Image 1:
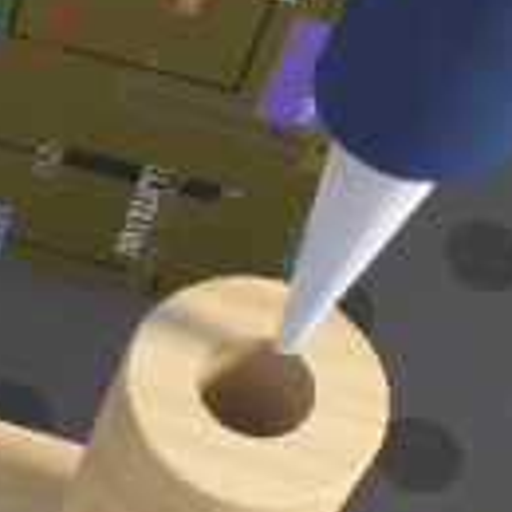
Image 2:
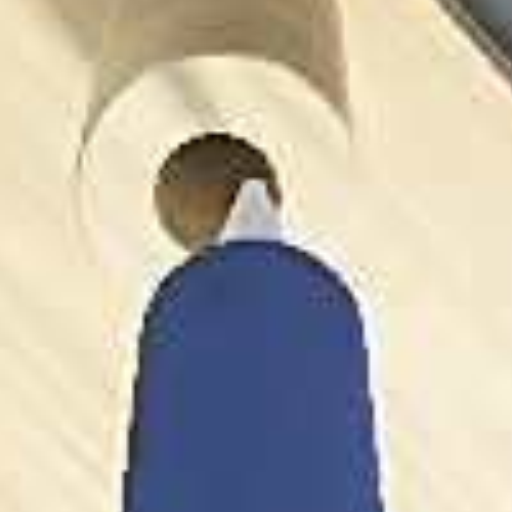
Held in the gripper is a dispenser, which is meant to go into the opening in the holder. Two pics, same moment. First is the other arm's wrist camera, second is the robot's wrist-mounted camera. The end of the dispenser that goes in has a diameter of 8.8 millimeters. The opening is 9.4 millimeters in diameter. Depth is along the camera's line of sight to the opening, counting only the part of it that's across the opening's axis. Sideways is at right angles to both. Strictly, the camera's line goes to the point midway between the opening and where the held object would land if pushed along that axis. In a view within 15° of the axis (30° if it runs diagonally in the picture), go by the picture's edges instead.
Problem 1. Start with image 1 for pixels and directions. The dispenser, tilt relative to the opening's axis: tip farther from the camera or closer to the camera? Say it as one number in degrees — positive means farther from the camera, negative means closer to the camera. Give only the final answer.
0.0
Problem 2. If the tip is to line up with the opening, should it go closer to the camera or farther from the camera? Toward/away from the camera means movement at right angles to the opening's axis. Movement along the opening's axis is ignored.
Closer
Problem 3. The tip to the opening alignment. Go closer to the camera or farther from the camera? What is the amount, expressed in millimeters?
3 mm closer
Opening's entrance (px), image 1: (256, 386)
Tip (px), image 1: (284, 345)
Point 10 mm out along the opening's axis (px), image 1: (295, 314)
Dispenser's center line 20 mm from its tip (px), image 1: (370, 185)
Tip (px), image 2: (253, 191)
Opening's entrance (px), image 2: (217, 196)
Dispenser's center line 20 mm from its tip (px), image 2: (252, 292)
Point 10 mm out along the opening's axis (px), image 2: (215, 243)
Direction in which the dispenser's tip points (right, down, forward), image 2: [0.01, -0.55, 0.83]
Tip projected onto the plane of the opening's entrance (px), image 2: (253, 180)
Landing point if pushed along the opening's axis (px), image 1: (275, 361)
